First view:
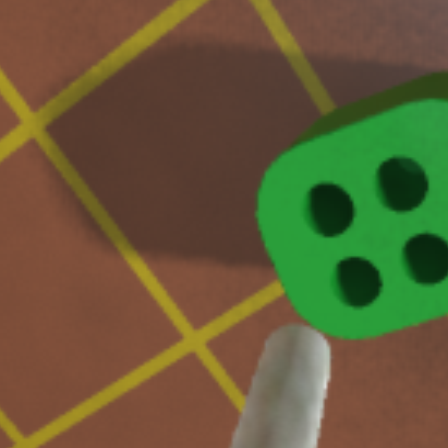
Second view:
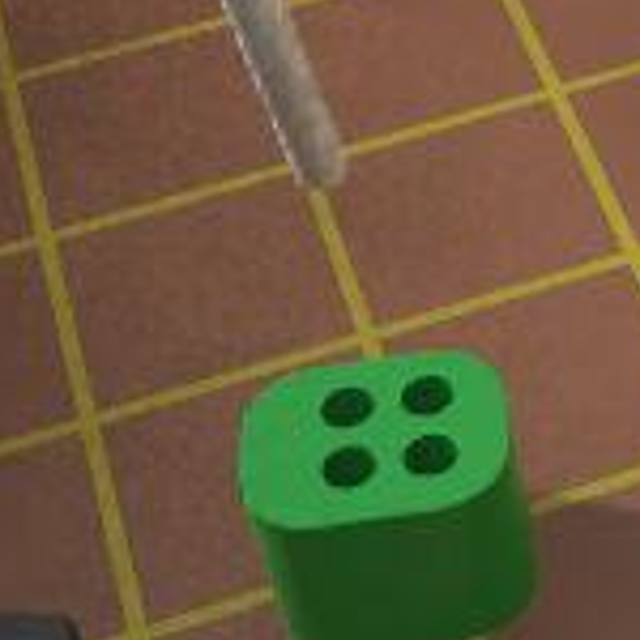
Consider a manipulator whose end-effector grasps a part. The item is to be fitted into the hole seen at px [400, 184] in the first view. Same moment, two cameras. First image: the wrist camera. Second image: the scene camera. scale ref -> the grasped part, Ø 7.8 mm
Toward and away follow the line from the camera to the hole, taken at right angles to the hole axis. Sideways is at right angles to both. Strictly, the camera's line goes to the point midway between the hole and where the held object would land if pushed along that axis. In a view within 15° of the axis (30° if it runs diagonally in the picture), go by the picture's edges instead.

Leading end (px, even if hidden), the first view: (297, 353)
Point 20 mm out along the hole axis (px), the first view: (384, 216)
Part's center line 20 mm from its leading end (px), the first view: (278, 429)
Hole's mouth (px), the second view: (349, 467)
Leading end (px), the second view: (324, 175)
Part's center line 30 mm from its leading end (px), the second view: (257, 10)
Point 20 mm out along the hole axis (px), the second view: (324, 380)
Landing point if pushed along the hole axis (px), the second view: (394, 440)
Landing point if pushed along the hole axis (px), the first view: (368, 223)
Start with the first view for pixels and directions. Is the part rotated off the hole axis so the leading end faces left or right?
Left
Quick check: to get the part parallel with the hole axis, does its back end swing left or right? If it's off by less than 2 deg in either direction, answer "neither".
Left
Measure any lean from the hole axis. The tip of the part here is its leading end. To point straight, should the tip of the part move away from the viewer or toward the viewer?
toward
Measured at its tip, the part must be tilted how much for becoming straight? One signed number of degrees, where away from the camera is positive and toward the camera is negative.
-3.5°
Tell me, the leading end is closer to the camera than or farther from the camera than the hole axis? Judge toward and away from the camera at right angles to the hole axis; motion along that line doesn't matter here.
Farther
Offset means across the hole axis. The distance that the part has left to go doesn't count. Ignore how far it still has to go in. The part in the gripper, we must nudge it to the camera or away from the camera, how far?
To the camera, 8 mm.
